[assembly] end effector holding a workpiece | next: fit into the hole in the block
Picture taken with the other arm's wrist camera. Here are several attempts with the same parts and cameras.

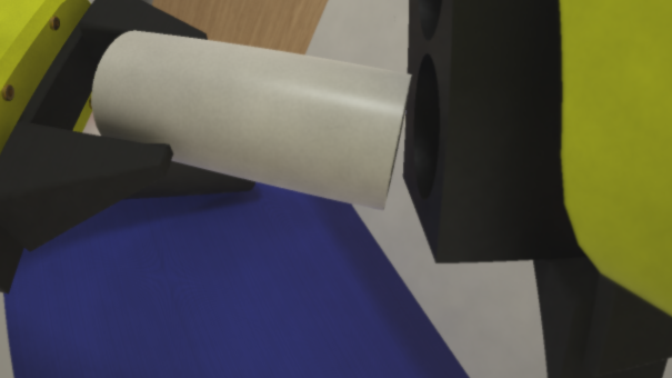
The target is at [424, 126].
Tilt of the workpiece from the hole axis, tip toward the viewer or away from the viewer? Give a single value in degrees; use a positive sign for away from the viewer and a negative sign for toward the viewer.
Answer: -7.8
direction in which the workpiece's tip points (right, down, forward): [0.97, 0.20, -0.14]

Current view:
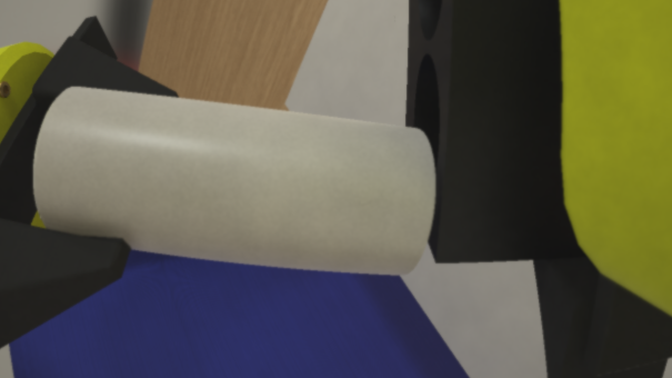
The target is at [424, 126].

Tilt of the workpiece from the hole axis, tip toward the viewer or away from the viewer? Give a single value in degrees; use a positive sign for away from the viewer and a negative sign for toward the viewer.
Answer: 11.1
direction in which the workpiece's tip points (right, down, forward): [0.98, 0.12, 0.17]

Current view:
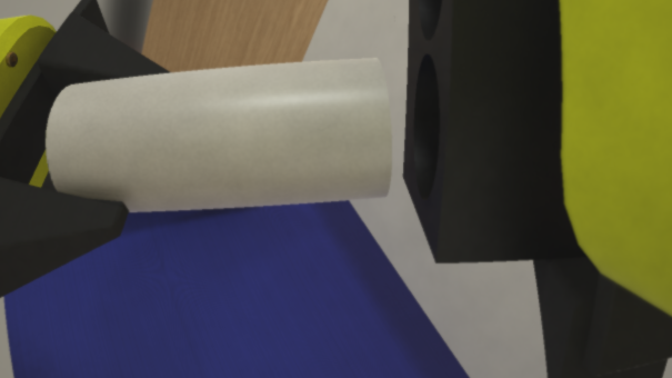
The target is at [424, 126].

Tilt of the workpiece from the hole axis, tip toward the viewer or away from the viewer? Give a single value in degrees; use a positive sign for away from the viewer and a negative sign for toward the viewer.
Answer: 4.3
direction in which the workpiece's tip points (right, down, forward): [1.00, -0.07, 0.05]

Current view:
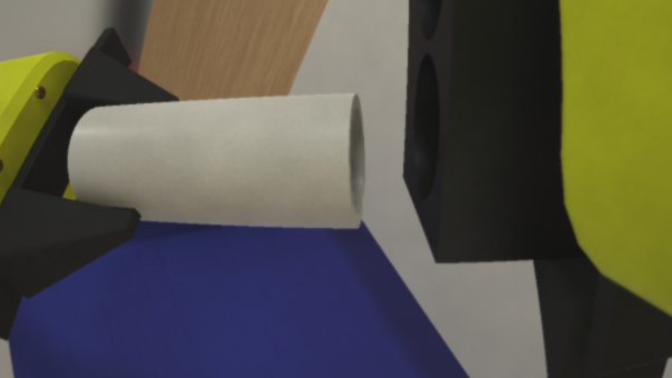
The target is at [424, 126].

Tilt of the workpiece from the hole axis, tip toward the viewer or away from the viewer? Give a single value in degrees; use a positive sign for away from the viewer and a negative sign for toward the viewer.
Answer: -8.3
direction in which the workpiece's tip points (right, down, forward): [0.99, -0.01, -0.16]

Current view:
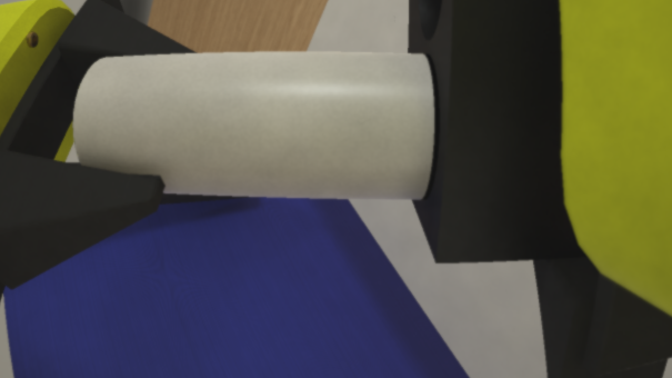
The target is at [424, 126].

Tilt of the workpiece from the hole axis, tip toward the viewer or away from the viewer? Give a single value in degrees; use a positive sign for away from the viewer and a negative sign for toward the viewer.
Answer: 0.0
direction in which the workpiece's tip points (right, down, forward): [1.00, 0.02, -0.02]

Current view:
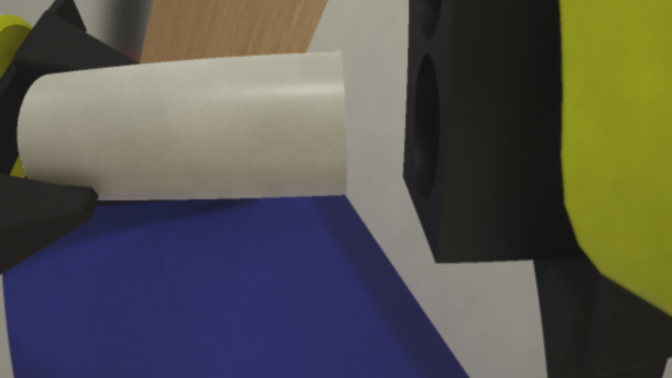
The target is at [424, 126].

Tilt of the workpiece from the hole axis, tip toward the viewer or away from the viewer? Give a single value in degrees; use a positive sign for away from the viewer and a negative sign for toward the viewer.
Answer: 2.4
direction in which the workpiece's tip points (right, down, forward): [1.00, -0.04, 0.02]
